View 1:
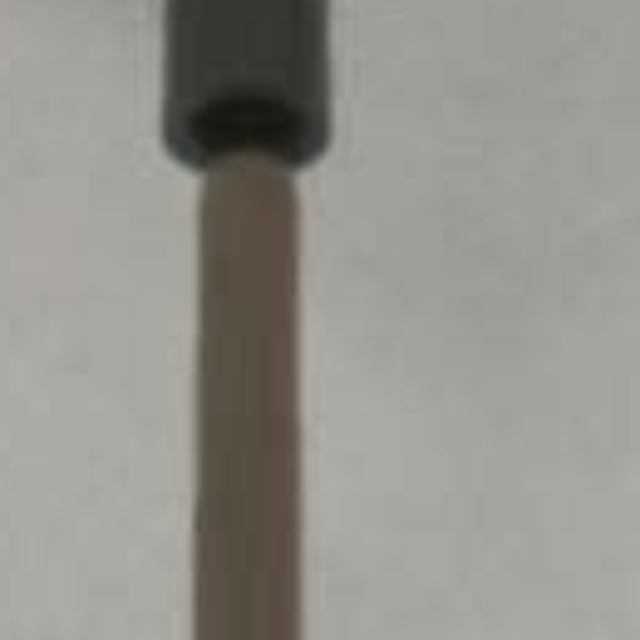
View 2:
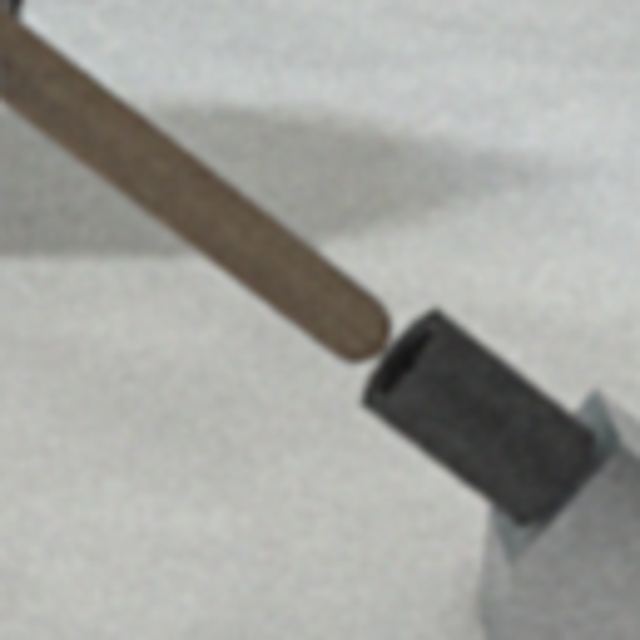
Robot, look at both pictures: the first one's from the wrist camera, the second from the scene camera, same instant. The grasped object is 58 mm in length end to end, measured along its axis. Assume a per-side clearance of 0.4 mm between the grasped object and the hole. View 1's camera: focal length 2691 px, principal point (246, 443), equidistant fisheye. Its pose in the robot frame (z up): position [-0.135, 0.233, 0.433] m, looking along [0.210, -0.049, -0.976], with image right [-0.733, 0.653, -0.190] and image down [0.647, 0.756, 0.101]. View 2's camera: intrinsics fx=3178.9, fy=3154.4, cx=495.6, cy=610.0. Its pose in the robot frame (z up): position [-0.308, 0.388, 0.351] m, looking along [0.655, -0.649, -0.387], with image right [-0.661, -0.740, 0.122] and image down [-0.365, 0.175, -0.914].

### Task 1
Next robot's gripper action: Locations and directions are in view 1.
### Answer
It's lined up and straight, so push it straight in.

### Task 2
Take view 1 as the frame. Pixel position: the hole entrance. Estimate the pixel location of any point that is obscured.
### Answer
(246, 134)

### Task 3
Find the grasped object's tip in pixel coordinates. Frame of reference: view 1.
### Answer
(249, 159)

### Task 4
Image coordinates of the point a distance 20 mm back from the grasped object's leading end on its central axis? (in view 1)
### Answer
(247, 431)

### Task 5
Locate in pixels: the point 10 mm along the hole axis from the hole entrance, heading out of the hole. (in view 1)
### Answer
(246, 264)

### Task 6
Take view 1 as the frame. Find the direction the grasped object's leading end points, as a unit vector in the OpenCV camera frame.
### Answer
[0.00, -0.88, 0.48]

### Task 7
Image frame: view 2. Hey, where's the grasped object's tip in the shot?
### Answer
(383, 348)

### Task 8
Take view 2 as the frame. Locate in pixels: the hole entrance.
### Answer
(401, 358)

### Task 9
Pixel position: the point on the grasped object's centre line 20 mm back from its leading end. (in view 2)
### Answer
(205, 211)

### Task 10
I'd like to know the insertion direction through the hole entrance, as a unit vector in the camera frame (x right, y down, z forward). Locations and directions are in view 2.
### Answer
[0.75, 0.56, 0.36]

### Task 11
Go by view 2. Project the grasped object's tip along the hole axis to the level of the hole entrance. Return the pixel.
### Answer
(400, 361)

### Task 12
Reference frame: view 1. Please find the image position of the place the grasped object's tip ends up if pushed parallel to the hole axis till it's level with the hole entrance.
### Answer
(249, 136)

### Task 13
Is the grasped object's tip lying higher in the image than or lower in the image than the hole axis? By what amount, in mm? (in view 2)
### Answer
0 mm
